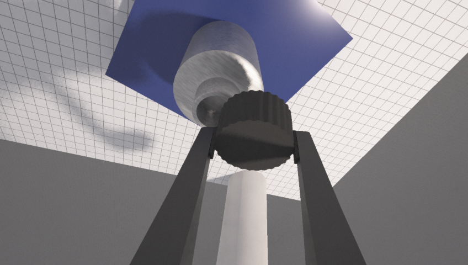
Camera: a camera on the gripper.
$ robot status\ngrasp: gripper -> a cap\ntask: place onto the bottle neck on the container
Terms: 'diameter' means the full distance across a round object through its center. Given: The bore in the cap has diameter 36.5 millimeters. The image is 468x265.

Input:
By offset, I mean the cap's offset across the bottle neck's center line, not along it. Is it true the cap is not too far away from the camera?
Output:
Yes
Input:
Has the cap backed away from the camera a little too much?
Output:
No
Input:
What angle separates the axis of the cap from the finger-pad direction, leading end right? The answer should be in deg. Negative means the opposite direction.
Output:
1
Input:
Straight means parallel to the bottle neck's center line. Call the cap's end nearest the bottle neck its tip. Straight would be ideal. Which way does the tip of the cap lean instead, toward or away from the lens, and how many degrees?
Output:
Toward the lens, 7°
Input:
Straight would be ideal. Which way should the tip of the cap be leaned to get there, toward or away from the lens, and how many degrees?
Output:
Away from the lens, 7°
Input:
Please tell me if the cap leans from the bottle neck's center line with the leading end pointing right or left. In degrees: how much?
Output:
6° right
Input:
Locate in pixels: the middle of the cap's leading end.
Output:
(255, 118)
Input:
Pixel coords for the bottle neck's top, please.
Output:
(216, 113)
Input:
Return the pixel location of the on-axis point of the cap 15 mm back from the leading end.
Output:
(254, 137)
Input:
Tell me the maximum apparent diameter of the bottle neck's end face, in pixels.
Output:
48
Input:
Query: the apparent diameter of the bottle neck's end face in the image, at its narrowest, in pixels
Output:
39
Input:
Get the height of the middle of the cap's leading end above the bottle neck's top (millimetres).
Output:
18.7
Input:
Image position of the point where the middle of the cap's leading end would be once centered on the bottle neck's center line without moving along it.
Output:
(215, 130)
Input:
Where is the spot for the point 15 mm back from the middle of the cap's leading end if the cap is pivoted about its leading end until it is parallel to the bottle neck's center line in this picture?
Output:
(257, 134)
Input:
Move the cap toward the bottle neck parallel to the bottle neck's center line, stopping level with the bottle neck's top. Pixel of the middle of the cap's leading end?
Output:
(253, 101)
